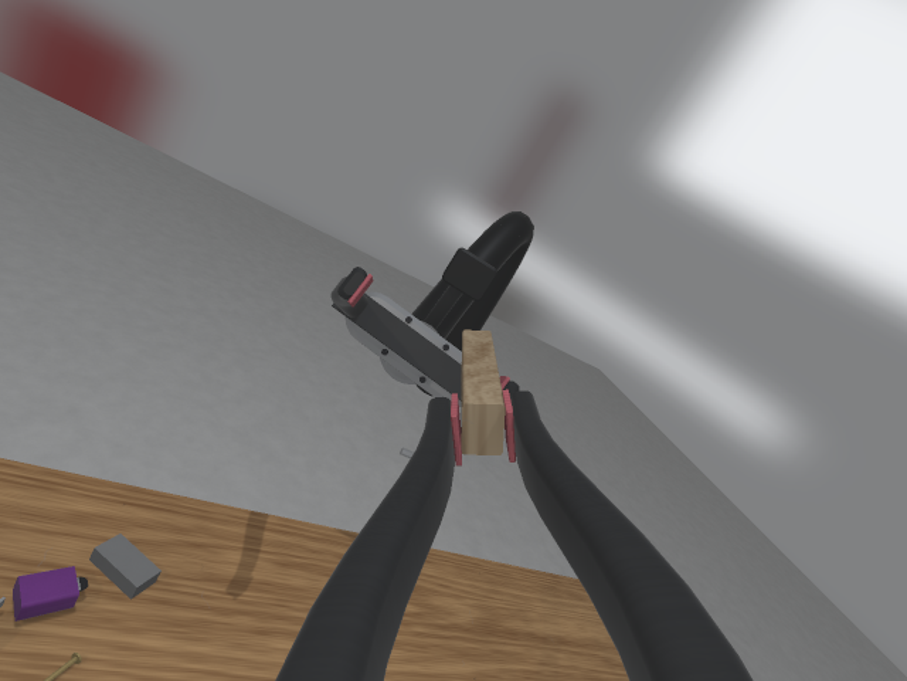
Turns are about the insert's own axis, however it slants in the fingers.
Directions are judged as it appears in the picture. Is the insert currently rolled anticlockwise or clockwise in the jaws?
Clockwise
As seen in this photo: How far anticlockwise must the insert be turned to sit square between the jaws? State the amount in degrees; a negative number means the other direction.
+6
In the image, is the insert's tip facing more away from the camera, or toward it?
Away
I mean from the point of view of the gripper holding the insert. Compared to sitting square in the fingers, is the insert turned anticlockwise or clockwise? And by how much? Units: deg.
Clockwise, 6°
